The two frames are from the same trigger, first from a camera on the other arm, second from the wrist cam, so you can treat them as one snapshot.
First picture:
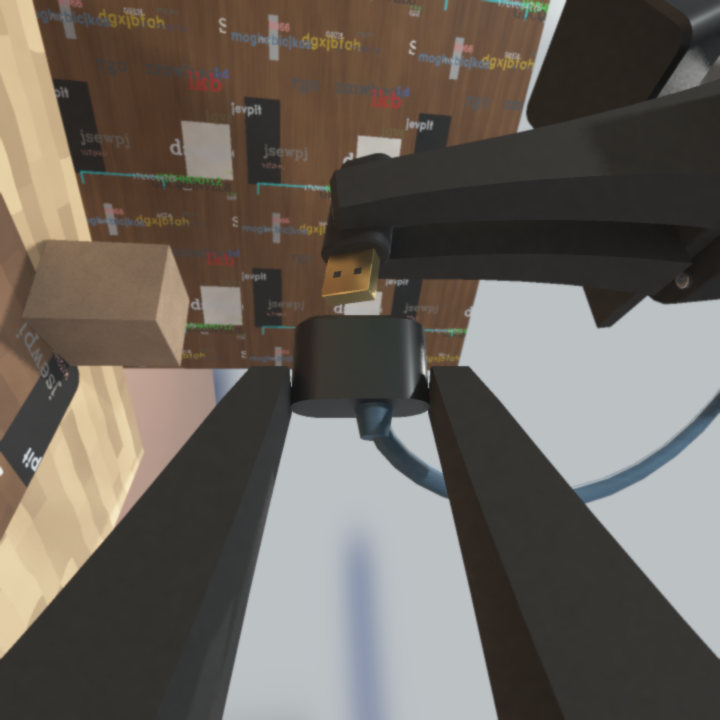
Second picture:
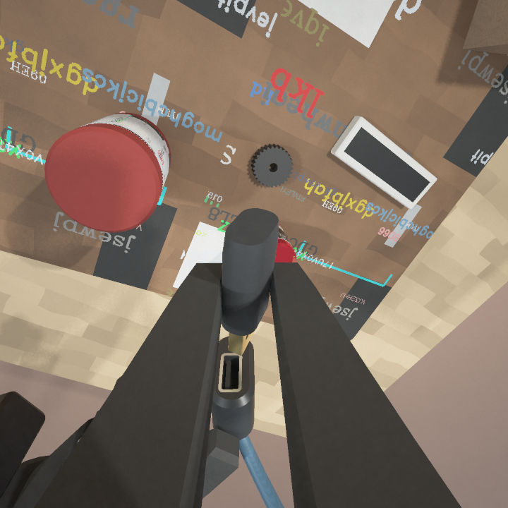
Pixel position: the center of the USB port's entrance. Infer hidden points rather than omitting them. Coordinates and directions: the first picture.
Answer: [371, 325]
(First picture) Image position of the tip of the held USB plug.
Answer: [348, 298]
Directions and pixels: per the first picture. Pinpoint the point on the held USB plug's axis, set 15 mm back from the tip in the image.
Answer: [356, 247]
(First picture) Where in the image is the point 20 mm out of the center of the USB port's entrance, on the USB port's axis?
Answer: [370, 248]
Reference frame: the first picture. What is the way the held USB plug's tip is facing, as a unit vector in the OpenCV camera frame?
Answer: [-0.12, 0.89, -0.44]
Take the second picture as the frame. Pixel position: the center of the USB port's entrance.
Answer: [230, 371]
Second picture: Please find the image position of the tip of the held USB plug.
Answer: [242, 338]
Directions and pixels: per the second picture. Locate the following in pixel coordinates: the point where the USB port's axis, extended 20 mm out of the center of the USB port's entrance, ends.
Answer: [228, 323]
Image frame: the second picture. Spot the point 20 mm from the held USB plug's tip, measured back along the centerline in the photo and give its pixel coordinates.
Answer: [246, 293]
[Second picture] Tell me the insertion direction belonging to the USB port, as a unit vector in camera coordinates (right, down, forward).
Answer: [-0.01, 0.86, 0.52]
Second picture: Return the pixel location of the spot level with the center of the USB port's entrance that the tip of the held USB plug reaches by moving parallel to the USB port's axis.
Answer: [243, 358]
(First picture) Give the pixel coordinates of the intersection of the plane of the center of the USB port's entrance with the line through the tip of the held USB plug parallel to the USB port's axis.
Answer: [348, 333]
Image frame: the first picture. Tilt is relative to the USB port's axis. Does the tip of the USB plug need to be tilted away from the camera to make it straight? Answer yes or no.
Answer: yes
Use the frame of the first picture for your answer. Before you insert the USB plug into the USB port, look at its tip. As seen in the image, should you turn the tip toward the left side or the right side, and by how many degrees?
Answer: The right side, 7 degrees
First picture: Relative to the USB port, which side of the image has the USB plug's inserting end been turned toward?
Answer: Left
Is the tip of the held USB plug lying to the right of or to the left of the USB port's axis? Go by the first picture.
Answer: Left
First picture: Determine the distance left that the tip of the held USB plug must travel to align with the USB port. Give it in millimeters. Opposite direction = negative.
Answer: -5.2
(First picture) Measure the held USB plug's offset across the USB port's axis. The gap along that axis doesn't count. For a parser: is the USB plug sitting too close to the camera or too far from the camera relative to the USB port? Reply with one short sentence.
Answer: It is too far from the camera.
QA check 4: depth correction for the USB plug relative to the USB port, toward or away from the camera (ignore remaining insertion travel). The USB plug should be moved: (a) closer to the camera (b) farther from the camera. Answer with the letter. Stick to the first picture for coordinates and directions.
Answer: a
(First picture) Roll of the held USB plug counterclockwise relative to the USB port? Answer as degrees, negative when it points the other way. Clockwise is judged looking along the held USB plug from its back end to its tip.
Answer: -23
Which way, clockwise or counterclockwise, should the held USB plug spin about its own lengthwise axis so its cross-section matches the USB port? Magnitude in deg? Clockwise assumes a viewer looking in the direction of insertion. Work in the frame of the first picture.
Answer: 23° counterclockwise
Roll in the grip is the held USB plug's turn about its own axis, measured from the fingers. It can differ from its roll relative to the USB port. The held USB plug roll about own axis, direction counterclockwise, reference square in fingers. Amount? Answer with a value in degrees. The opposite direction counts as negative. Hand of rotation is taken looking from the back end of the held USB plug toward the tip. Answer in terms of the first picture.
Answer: -24
